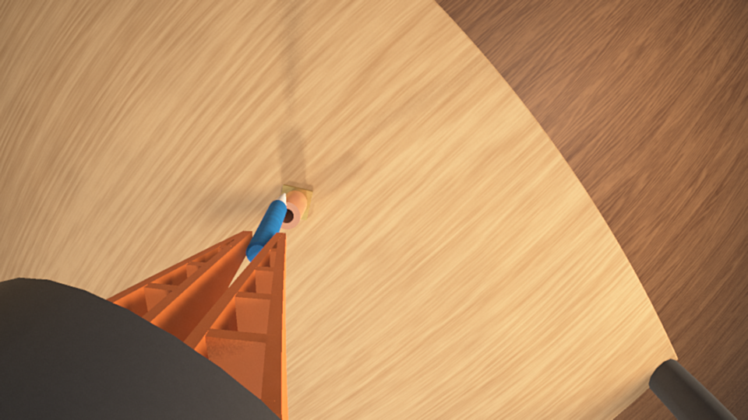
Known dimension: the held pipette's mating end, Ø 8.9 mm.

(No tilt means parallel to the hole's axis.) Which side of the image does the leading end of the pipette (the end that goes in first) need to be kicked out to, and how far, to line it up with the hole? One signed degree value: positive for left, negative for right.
-4°
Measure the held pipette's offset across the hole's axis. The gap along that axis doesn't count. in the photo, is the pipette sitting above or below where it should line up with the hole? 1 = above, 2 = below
1
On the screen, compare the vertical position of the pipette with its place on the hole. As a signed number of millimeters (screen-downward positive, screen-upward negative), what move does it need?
+14.0 mm
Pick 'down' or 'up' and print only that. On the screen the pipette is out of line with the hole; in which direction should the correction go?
down
